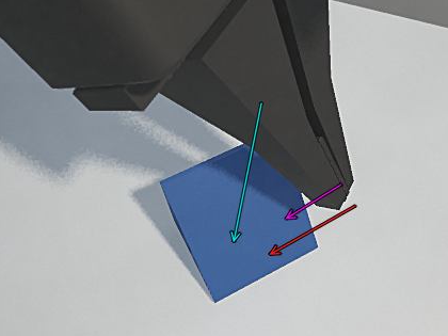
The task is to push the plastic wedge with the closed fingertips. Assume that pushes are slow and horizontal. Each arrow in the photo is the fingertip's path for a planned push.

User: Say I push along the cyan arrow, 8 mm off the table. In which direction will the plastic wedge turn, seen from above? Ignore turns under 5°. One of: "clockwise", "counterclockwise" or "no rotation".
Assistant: clockwise
